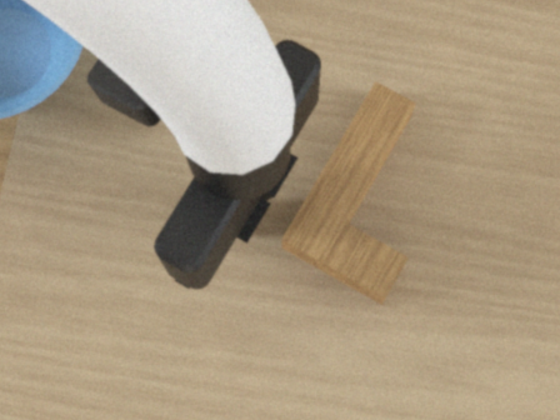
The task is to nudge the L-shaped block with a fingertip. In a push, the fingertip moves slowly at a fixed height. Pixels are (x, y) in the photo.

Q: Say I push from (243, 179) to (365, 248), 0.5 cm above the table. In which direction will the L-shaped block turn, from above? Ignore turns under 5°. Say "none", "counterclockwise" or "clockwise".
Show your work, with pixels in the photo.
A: In the photo, it goes mostly right.
The center of mass is at (352, 199).
The push's line passes below the center of mass.
Pushing right, below the center of mass, turns it counterclockwise.
Answer: counterclockwise
